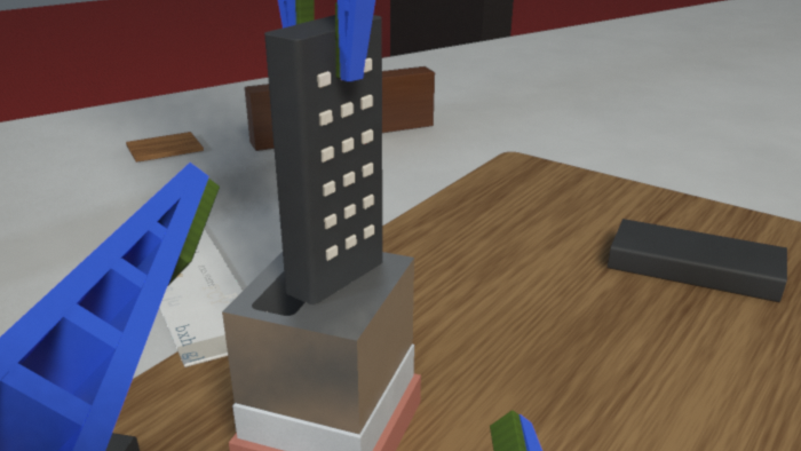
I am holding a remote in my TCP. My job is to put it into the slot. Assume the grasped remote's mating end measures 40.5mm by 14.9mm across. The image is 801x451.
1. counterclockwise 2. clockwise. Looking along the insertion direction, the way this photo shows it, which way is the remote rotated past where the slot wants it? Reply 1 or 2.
2
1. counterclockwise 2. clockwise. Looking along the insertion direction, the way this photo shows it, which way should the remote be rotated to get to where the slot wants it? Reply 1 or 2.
1
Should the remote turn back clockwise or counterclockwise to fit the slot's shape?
counterclockwise
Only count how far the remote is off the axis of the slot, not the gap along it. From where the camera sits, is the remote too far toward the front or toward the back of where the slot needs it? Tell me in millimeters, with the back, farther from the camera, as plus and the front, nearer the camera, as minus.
+2.2 mm
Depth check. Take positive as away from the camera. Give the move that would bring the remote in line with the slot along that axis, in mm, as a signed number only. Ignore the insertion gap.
-2.2
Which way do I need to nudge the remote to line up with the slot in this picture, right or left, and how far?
Left, 14.4 mm
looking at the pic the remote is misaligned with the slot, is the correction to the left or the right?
to the left
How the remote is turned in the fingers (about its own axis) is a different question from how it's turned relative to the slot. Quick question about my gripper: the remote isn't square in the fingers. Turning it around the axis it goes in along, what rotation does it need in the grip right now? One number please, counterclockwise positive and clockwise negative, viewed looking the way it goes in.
-5°
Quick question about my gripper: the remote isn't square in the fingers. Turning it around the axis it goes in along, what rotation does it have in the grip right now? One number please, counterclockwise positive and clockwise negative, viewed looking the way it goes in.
5°
